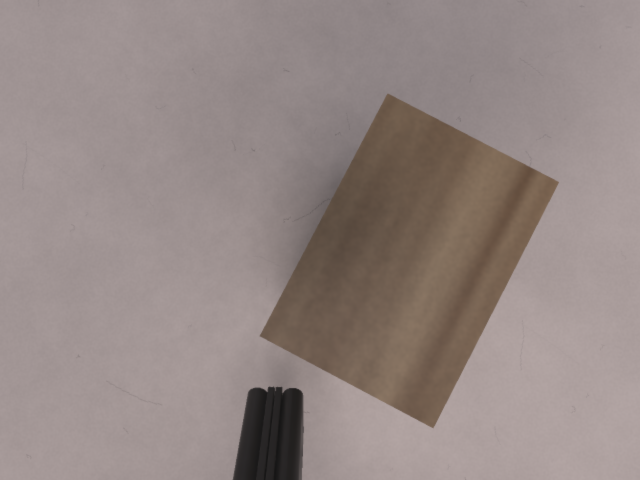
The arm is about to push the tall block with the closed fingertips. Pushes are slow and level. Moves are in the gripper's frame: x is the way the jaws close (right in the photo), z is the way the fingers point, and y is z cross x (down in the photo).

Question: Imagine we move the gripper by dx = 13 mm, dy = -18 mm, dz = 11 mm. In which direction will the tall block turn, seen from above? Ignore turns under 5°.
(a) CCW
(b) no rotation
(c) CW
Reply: b

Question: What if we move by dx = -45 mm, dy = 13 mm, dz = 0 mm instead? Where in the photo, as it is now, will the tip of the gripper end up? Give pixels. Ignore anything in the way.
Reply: [91, 447]

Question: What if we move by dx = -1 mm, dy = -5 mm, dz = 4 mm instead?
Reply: [271, 381]

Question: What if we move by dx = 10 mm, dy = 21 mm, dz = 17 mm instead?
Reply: [320, 415]

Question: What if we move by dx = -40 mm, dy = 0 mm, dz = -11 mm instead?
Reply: [81, 450]

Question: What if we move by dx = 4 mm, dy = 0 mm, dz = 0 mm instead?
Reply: [294, 411]
